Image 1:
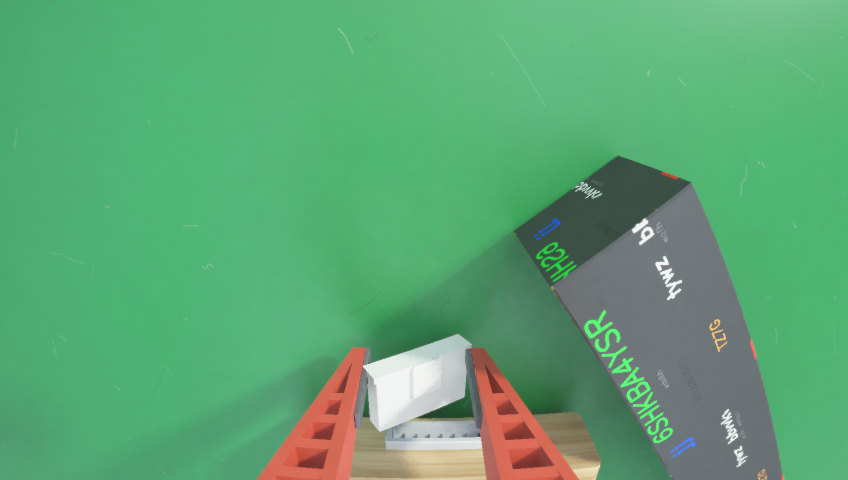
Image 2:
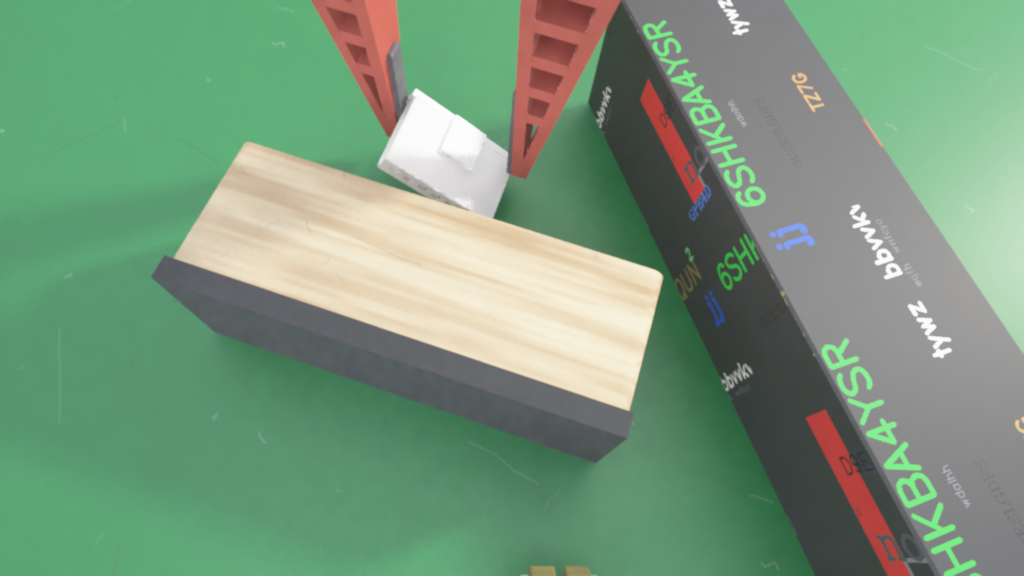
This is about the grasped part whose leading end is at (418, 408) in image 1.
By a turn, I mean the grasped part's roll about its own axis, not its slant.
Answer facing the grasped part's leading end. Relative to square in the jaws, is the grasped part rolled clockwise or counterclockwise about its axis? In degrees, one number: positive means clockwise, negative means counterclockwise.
32
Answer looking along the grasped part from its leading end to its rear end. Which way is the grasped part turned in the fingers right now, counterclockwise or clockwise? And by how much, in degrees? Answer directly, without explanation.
32° clockwise
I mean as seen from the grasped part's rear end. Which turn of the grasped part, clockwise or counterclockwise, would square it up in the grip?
clockwise
